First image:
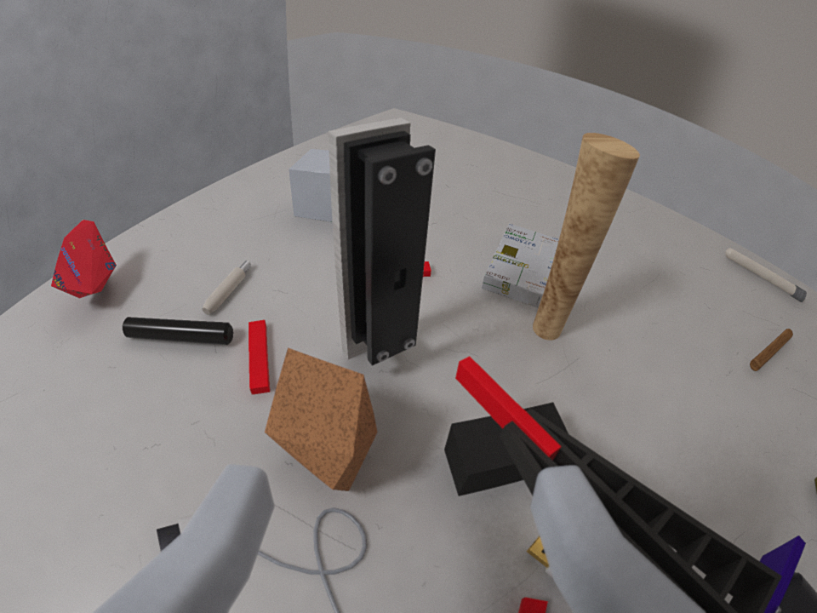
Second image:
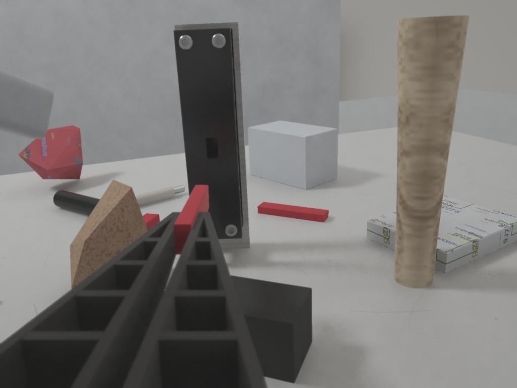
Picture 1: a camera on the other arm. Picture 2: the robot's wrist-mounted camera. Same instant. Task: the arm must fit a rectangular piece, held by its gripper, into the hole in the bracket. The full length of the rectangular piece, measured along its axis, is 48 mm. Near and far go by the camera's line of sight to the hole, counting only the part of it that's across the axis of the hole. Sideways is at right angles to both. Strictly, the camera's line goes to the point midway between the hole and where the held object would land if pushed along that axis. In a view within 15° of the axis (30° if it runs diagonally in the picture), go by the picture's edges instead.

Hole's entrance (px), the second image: [212, 148]
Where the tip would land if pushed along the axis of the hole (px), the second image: [212, 167]
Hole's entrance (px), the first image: [400, 279]

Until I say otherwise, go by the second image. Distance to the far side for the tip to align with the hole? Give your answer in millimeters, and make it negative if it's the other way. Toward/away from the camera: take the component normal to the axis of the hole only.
-9.3

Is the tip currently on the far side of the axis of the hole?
Yes

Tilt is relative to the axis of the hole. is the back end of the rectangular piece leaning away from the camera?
no

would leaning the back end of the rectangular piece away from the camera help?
yes
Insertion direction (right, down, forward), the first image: [-0.55, -0.60, 0.58]
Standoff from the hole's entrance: 45.0 mm
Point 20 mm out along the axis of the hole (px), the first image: [427, 308]
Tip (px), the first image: [462, 367]
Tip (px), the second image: [202, 196]
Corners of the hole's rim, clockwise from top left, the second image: [205, 138], [217, 137], [218, 158], [207, 158]
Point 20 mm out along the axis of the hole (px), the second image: [207, 158]
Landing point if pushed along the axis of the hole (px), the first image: [398, 297]
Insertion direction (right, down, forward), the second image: [0.00, -0.32, 0.95]
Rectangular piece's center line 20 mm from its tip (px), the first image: [497, 402]

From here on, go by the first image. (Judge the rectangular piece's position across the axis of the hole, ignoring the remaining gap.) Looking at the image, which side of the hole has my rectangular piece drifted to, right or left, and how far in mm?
Left, 5.8 mm
